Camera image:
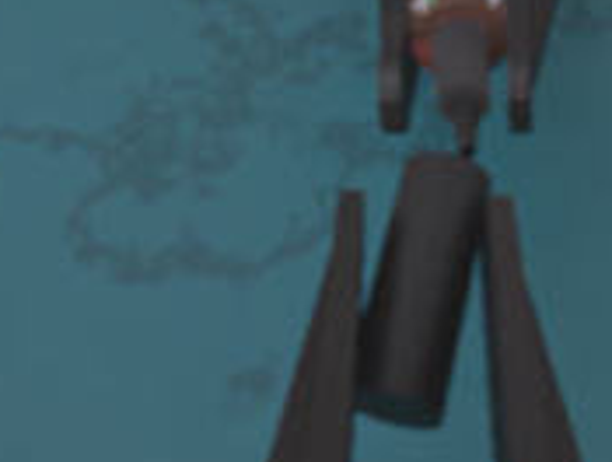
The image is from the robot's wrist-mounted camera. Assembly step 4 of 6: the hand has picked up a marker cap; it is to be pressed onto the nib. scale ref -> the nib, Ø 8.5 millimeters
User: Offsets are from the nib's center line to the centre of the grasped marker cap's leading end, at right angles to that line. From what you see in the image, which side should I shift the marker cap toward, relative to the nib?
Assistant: The right
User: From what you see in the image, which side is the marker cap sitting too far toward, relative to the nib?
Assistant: The left
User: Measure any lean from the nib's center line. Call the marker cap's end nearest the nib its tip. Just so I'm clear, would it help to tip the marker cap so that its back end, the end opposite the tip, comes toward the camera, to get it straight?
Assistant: Yes
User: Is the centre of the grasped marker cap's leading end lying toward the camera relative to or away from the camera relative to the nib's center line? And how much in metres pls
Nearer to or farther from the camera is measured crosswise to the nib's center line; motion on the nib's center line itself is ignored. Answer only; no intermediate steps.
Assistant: 0.0008 m away
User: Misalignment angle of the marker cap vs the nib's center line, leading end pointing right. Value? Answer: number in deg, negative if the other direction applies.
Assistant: 14
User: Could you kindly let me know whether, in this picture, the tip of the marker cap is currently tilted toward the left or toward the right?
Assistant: The tip is tilted toward the right.
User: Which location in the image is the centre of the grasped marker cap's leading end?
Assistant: (447, 173)
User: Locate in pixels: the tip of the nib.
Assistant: (467, 153)
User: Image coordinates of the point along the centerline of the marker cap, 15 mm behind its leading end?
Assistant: (421, 283)
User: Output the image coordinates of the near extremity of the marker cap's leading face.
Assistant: (442, 149)
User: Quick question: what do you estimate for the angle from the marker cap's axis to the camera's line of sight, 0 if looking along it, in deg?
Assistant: 62
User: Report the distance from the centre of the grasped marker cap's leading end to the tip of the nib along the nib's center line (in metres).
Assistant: 0.0028
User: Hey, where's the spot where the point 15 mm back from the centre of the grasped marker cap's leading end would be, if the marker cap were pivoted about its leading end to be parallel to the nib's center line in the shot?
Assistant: (451, 263)
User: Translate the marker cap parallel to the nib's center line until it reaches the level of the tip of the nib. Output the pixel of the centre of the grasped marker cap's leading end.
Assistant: (447, 158)
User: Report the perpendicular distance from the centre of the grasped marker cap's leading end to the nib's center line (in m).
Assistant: 0.0028
